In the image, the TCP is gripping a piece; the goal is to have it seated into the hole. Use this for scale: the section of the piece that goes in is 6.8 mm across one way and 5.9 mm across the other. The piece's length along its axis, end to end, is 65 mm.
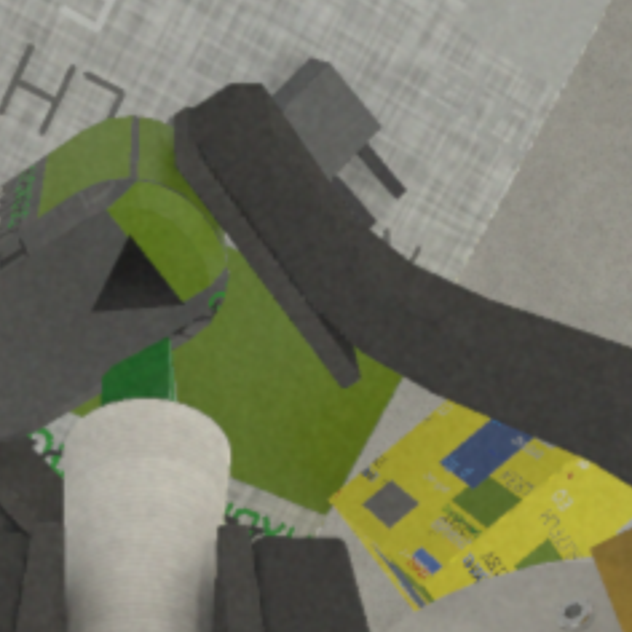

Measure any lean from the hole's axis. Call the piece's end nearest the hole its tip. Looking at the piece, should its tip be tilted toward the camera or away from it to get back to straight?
away
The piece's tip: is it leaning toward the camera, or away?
toward
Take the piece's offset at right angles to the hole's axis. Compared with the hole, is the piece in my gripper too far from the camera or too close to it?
It's too far from the camera.
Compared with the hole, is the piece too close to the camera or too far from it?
Too far
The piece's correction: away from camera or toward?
Toward the camera.
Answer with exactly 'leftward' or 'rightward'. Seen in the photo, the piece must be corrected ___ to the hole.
leftward
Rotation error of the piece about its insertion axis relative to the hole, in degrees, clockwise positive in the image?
+30
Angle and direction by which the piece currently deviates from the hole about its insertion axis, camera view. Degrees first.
30° clockwise
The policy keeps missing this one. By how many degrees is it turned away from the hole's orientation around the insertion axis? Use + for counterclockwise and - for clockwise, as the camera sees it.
-30°
